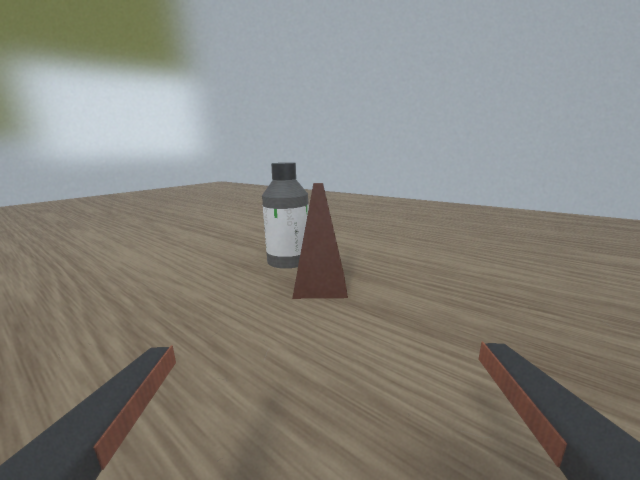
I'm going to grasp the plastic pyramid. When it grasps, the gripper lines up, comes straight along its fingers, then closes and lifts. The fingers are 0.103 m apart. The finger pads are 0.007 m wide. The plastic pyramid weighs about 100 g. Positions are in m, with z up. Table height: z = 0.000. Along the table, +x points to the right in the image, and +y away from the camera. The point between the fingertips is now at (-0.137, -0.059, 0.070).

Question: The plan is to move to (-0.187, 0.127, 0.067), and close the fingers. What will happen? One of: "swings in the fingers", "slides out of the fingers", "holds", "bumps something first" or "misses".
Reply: bumps something first
